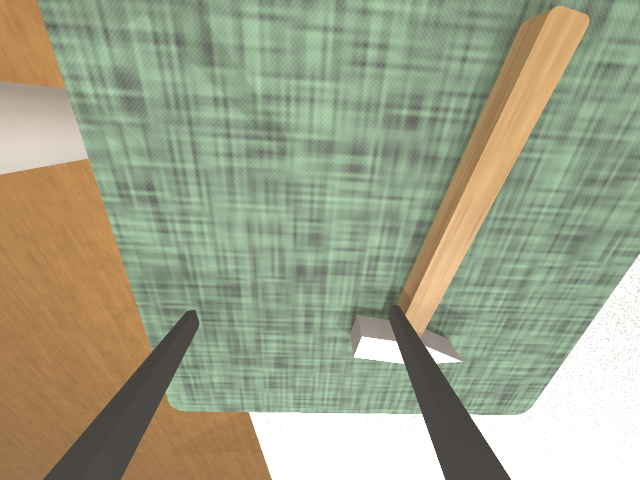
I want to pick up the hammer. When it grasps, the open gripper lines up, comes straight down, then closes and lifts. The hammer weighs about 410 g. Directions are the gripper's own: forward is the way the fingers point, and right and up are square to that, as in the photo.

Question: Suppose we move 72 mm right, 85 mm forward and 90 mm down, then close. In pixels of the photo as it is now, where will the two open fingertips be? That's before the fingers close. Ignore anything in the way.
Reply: [341, 323] and [433, 321]

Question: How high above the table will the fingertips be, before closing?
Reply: 5 mm

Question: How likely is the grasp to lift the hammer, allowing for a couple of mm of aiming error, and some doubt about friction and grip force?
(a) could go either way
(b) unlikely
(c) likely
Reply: c

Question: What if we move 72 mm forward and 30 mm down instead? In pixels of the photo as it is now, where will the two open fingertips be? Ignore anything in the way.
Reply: [247, 278] and [359, 276]

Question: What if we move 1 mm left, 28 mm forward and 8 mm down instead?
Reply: [220, 291] and [372, 287]

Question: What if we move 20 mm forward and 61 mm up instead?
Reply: [184, 162] and [392, 158]

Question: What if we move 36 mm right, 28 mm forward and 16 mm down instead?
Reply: [290, 301] and [437, 297]
